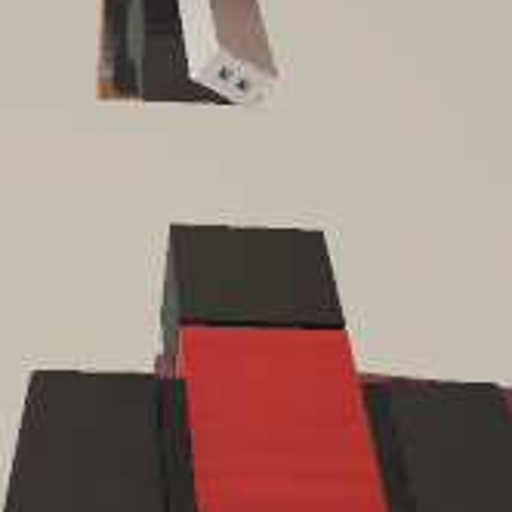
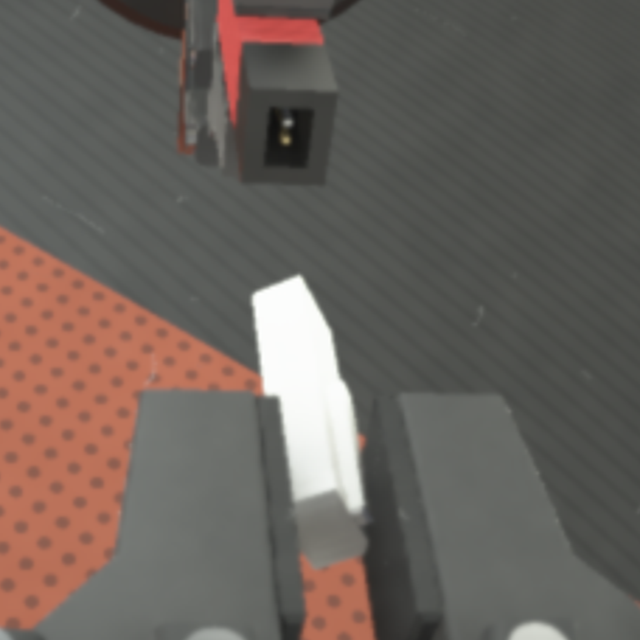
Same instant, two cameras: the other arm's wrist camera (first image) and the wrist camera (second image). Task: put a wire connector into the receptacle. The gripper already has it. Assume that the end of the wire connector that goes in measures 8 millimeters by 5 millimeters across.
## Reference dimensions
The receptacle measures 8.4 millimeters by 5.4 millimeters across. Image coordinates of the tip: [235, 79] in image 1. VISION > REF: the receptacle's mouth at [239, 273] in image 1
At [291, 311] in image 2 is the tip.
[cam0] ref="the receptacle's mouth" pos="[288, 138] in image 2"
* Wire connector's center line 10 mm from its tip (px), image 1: [225, 34]
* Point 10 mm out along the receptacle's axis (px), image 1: [229, 206]
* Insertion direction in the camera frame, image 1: [-0.01, 0.73, -0.69]
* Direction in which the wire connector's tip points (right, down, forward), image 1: [-0.01, 0.73, -0.69]
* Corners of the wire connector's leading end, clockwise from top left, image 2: [253, 292], [299, 274], [329, 329], [284, 346]
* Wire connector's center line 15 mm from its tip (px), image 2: [308, 418]
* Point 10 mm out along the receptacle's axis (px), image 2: [298, 184]
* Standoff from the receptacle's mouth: 29.4 mm
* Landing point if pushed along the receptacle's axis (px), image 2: [265, 153]
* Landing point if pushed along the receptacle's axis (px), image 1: [269, 251]
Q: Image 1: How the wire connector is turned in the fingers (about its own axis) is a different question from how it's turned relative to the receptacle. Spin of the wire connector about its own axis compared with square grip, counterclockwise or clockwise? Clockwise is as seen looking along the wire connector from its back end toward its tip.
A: Counterclockwise
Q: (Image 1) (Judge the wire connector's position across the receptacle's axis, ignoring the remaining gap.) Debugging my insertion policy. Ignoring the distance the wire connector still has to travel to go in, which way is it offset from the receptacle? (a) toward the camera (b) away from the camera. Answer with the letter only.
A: a
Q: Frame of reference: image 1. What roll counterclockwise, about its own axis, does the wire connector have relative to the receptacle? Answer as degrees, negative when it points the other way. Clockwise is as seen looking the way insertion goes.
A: 29
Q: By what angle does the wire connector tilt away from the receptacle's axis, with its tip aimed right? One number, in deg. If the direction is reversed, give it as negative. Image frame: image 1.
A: 0
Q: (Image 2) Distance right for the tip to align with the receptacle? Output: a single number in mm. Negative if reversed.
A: 3.1
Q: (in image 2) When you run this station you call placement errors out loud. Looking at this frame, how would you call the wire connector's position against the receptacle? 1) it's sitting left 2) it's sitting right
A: 1
